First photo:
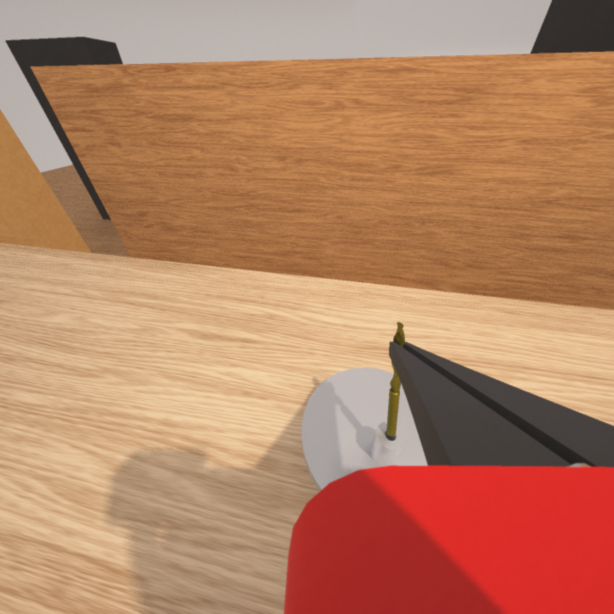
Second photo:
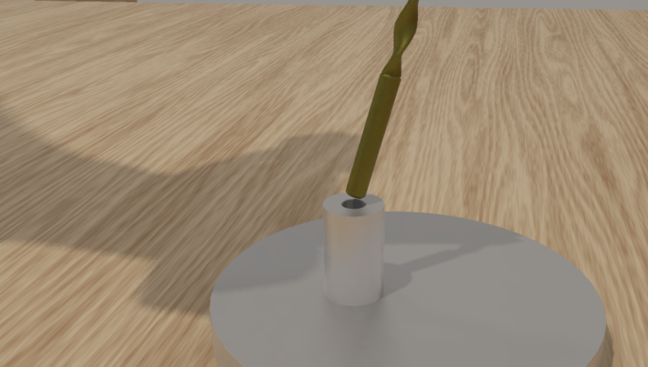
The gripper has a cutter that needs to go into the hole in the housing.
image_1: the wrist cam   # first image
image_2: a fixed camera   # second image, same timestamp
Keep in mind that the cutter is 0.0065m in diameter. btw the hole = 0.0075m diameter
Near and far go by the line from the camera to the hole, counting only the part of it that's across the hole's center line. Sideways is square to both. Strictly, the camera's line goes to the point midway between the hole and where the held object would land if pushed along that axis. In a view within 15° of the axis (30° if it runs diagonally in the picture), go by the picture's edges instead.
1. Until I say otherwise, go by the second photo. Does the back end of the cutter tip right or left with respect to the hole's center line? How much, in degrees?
16 deg right

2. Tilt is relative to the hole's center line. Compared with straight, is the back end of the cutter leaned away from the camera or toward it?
Away from the camera

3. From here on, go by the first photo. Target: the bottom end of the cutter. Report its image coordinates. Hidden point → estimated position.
(391, 432)

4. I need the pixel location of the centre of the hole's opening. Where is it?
(390, 435)

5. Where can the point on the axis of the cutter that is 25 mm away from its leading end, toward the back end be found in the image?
(393, 406)

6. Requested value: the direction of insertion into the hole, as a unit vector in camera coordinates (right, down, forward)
[0.00, 0.76, 0.65]

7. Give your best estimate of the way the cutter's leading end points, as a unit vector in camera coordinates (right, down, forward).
[0.08, 0.91, 0.42]

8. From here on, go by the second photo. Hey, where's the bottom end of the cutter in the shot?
(354, 195)

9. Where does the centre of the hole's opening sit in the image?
(353, 203)

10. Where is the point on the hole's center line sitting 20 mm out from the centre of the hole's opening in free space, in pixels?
(353, 142)

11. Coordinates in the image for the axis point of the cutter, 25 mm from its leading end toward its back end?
(377, 119)

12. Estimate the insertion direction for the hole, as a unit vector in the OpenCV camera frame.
[0.02, 0.93, 0.37]

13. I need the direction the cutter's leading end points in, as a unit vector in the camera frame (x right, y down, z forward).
[-0.26, 0.92, 0.29]

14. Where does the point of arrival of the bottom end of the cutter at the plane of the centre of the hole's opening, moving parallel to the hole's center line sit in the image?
(354, 203)

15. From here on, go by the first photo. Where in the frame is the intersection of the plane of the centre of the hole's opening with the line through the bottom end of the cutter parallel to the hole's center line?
(390, 434)
